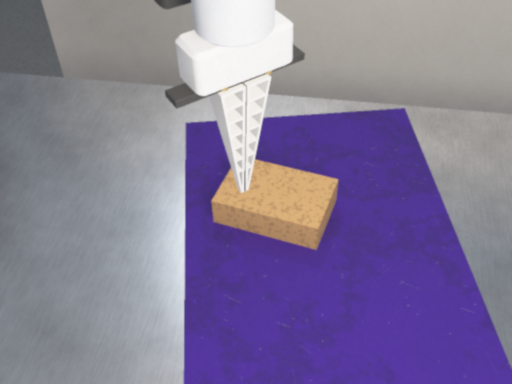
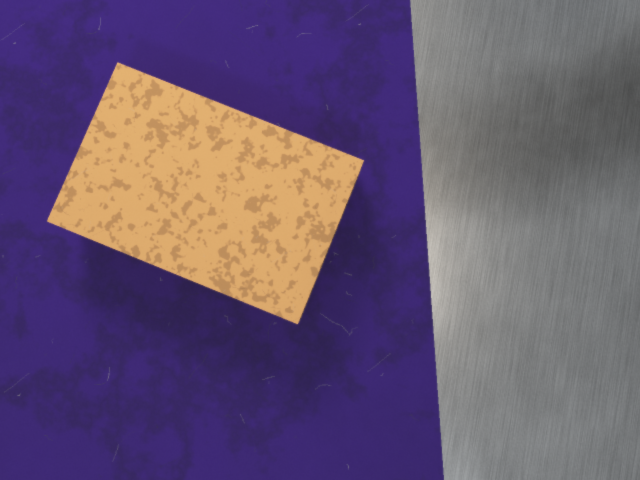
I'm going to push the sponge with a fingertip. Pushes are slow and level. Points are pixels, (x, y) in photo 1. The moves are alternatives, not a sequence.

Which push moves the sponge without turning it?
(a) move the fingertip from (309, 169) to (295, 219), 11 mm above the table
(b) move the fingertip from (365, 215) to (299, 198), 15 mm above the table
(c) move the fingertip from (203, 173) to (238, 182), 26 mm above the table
(c)

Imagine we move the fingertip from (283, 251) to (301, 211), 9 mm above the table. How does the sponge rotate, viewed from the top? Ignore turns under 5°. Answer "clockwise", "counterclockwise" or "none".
counterclockwise

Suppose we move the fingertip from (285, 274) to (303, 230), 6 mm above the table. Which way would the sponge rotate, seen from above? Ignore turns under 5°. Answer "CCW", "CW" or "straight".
CCW

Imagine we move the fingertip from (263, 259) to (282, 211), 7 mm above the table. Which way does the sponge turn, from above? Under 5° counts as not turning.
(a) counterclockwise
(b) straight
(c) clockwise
a

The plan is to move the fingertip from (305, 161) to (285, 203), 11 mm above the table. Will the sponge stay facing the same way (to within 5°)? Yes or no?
No

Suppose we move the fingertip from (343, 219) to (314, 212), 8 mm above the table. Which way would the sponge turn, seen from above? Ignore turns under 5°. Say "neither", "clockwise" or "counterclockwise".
neither

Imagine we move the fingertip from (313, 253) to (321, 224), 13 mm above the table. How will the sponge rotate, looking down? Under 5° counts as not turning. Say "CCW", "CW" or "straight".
CCW

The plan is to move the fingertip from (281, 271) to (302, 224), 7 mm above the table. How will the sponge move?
It slides, and turns counterclockwise by about 20° (seen from above).

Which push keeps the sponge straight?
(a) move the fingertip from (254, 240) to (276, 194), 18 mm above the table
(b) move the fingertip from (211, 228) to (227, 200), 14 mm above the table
(a)

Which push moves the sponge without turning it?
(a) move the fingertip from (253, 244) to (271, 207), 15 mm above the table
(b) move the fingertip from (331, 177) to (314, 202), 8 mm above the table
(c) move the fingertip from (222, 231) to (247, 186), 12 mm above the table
(a)
